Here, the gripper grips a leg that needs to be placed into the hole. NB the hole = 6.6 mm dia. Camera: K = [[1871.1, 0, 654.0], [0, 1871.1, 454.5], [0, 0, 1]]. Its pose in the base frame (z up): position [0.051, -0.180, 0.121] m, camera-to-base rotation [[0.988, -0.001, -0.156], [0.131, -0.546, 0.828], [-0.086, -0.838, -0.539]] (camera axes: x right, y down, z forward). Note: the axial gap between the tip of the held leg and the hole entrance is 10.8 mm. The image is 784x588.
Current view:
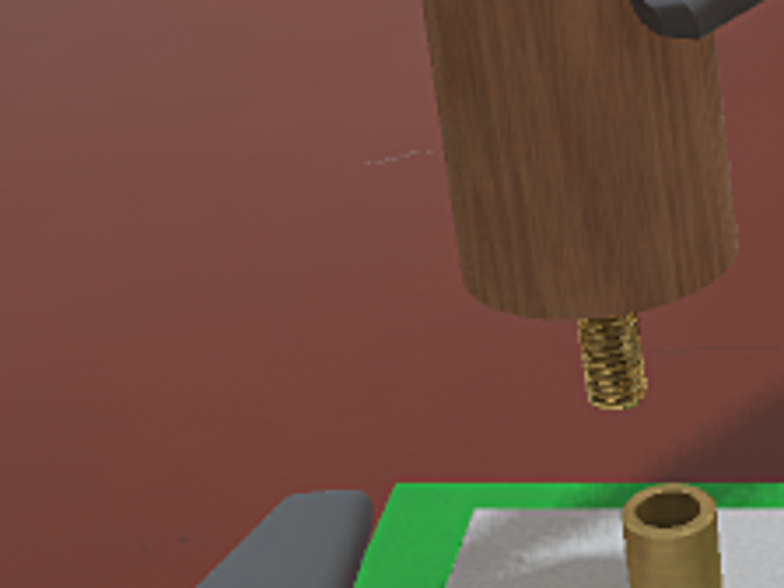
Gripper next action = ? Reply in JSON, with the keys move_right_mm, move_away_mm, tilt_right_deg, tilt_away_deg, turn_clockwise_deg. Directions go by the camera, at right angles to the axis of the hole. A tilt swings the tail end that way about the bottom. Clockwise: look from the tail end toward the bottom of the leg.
{"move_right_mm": 3.9, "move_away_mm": -4.7, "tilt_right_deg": 1, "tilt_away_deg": -2, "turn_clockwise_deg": 0}
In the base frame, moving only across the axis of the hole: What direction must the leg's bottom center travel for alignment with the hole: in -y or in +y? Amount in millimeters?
-y, 3.8 mm
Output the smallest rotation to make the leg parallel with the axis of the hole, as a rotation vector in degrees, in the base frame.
[2, 1, 0]
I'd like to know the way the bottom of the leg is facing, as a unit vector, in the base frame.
[0.02, -0.03, -1.00]
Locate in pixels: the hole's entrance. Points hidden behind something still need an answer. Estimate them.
(668, 508)
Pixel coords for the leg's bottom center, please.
(617, 396)
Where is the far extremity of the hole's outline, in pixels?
(666, 490)
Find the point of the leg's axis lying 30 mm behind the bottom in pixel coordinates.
(580, 111)
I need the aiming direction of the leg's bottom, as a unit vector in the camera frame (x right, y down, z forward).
[0.10, 0.85, 0.51]
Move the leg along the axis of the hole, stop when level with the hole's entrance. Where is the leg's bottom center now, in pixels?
(627, 486)
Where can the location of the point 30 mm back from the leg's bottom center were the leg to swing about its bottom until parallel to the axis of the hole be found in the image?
(585, 114)
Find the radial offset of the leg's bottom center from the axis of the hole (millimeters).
6.1 mm
